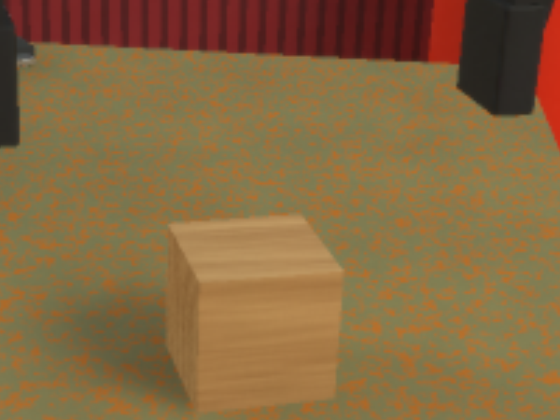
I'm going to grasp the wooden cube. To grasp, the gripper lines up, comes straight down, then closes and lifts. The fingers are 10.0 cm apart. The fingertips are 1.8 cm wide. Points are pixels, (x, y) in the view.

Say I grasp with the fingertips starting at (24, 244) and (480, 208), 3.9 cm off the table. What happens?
The fingers miss it, and close on air.
